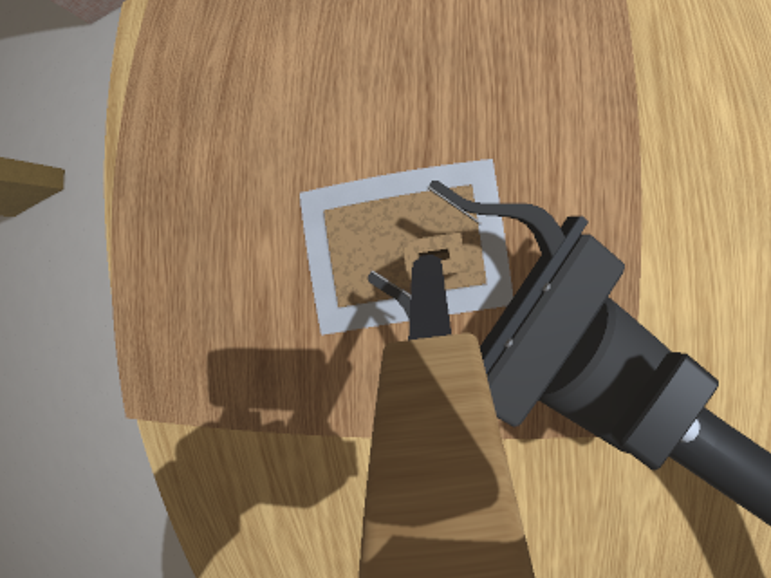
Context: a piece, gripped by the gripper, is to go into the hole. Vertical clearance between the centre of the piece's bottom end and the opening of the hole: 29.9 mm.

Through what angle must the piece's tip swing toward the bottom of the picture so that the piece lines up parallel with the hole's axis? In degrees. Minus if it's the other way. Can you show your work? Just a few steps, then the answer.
Tip at [426, 256]
50 mm back along its center line: [428, 308]
If it were straight, that would be at [416, 249]
The difference has a component of 58.9 px toward the bottom of the picture
At about 3.52 px/mm, that's 58.9 / 3.52 = 16.7 mm
Its back end leans asin(16.7 / 50) = 20° that way, so its tip points toward the top of the picture
Answer: 20
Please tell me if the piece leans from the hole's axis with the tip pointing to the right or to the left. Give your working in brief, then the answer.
Tip at [426, 256]
50 mm back along its center line: [428, 308]
If it were straight, that would be at [416, 249]
The difference has a component of 11.5 px to the right
At about 3.52 px/mm, that's 11.5 / 3.52 = 3.3 mm
Its back end leans asin(3.3 / 50) = 4° that way, so its tip points to the left
Answer: left
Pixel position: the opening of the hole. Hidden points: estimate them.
[433, 256]
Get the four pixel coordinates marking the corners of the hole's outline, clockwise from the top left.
[417, 253], [448, 248], [450, 259], [419, 263]
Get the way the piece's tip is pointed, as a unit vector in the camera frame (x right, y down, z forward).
[-0.10, -0.48, 0.87]
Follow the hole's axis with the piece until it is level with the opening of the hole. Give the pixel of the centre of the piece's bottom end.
[430, 258]
